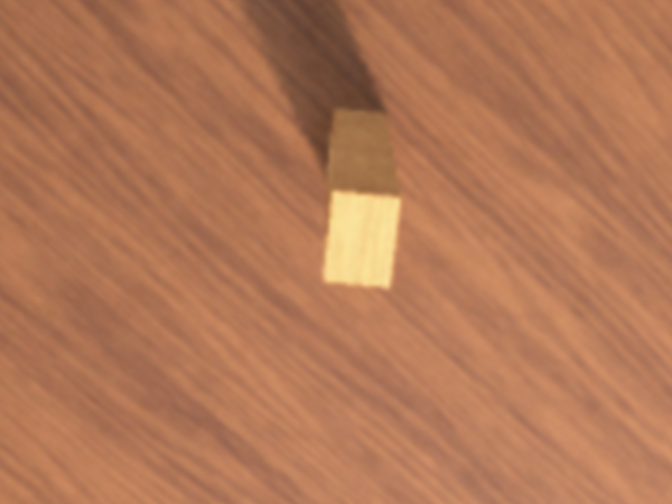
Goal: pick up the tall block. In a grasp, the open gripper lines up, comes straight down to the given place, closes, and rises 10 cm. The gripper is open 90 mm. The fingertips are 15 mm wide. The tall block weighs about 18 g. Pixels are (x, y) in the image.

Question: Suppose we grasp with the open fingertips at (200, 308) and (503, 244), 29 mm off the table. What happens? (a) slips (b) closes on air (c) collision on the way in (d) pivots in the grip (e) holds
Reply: b
